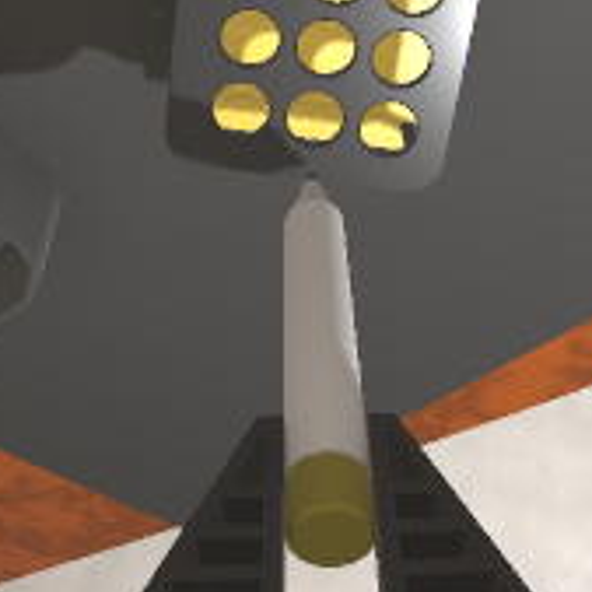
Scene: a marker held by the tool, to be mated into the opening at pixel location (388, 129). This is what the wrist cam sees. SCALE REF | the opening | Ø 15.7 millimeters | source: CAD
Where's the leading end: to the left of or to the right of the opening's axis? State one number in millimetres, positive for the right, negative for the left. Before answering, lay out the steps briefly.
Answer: Leading end at (311, 174), opening at (388, 129)
Gap along the axis ≈ 6.1 mm
Pushed straight in, it lands at (311, 166)
Its miss has a component of 81.3 px to the left
Scale that way ≈ 3.59 px/mm
Offset = 81.3 / 3.59 = 22.6 mm
Final answer: -22.6
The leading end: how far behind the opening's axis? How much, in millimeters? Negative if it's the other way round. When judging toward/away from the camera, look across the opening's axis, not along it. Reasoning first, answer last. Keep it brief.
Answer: Leading end at (311, 174), opening at (388, 129)
Gap along the axis ≈ 6.1 mm
Pushed straight in, it lands at (311, 166)
Its miss has a component of 26.2 px away from the viewer
Scale that way ≈ 3.34 px/mm
Offset = 26.2 / 3.34 = 7.8 mm
Final answer: +7.8
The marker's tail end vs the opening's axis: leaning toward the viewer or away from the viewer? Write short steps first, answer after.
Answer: If it were straight, the marker would be seen about 22° from end-on
It's seen about 24° from end-on
Its tail end leans 24 - 22 = 2° away from the viewer, so its leading end points toward the viewer
Final answer: Away
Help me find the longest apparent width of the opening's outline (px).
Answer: 56
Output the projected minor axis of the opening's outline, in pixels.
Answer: 52
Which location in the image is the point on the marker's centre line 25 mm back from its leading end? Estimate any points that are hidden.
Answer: (313, 213)
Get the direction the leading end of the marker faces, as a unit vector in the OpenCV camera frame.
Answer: [-0.09, -0.56, 0.82]
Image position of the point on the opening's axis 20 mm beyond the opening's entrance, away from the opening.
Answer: (394, 155)
